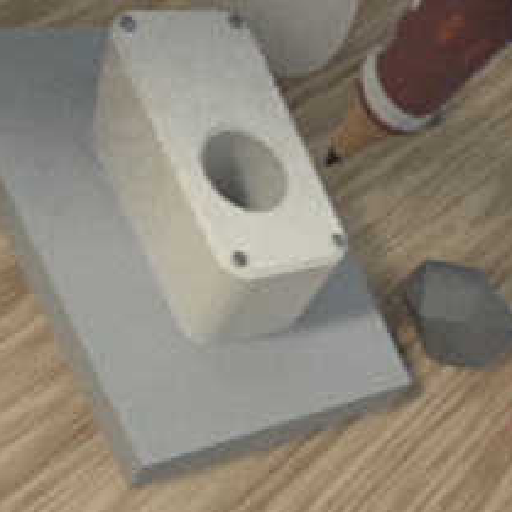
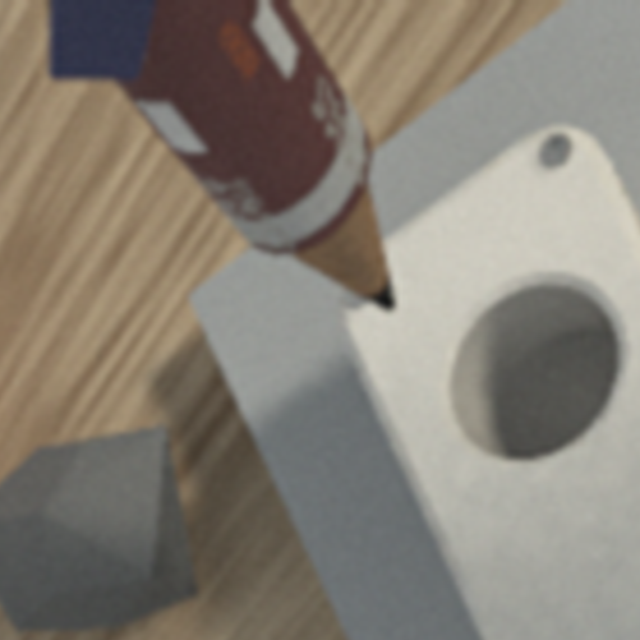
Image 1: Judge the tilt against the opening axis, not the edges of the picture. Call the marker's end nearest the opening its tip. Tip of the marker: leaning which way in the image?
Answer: Left
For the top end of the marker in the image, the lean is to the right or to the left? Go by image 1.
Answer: right
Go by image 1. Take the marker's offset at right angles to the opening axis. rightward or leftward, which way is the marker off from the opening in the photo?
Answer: rightward
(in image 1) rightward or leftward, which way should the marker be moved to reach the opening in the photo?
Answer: leftward
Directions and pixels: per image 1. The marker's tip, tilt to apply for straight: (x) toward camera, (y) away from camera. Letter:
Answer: x
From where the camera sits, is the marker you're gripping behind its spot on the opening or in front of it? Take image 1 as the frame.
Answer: In front
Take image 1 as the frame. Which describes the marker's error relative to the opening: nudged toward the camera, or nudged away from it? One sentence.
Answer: It's nudged toward the camera.
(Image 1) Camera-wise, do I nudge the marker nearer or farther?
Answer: farther
